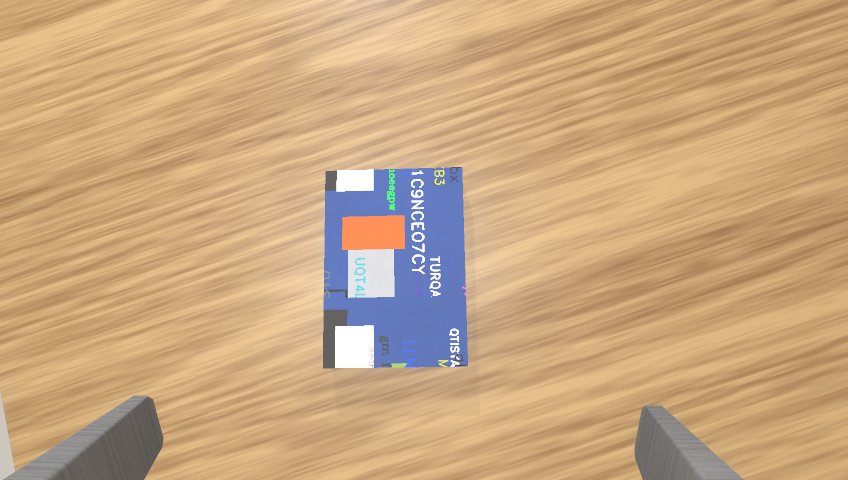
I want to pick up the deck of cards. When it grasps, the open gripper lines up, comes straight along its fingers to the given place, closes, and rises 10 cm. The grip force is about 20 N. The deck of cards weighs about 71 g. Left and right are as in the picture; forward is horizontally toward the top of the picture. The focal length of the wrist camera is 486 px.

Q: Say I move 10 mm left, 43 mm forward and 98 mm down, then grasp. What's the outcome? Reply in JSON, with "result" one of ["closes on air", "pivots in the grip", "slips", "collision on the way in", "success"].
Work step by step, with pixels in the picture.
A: Open fingertips: (272, 269) and (519, 271)
Their height above the table: 10 mm
Way in: clear.
The fingers overlap it by 12 mm from their tips.
Width at the pads: 60 mm
Once gripped, the pads press on it head-on.
Weight: about 71 g
Center of mass: (396, 267)
The pads can hold that.
Answer: {"result": "success"}

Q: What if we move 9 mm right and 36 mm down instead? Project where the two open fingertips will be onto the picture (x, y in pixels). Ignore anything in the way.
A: (256, 394) and (622, 400)

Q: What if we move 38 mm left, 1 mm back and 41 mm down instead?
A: (119, 392) and (463, 398)
